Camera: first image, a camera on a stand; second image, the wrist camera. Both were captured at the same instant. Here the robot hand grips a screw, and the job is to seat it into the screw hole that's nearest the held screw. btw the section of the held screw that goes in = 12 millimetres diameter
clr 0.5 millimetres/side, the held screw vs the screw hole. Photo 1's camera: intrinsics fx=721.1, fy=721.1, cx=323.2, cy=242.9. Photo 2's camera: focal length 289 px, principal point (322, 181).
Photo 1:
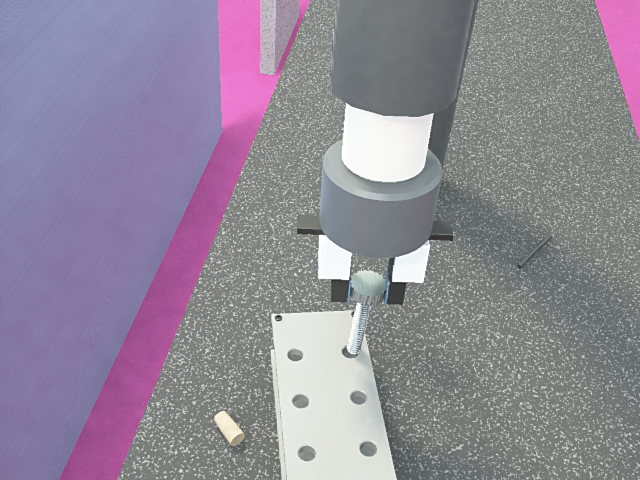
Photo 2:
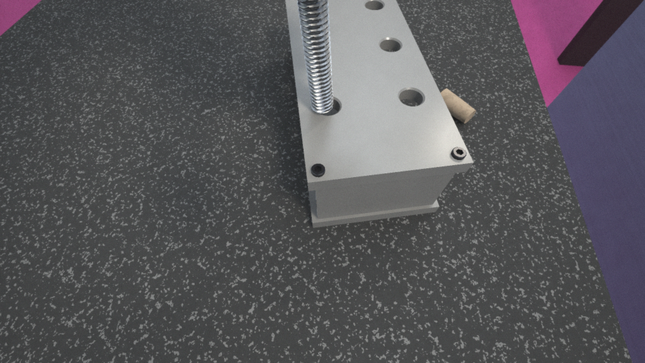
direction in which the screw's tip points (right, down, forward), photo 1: [-0.12, 0.74, 0.67]
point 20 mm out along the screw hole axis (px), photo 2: (328, 74)
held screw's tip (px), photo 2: (322, 106)
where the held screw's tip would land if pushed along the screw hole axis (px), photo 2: (322, 108)
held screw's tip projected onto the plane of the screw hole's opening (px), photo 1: (353, 350)
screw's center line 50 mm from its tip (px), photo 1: (362, 308)
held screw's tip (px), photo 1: (353, 348)
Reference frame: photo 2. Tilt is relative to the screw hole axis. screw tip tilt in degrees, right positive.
3
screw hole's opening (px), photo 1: (350, 351)
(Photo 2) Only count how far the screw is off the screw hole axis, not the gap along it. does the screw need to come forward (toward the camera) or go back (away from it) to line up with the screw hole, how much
back, 2 mm
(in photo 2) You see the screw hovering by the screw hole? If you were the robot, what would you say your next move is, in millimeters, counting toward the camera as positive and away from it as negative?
-2 mm
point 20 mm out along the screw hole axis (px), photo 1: (352, 335)
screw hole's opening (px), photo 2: (328, 105)
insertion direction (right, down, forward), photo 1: [-0.07, 0.74, 0.67]
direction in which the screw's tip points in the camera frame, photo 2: [0.07, 0.50, 0.86]
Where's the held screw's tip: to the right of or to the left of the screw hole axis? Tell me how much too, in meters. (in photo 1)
right, 0.003 m
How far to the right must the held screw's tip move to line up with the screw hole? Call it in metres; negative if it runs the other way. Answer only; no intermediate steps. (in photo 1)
-0.003
